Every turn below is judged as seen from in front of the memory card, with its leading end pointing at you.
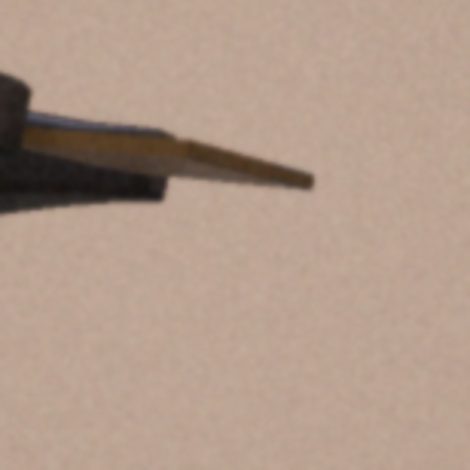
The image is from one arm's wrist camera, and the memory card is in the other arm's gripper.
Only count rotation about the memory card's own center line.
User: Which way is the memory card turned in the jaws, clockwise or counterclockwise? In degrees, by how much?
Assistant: 3 degrees counterclockwise
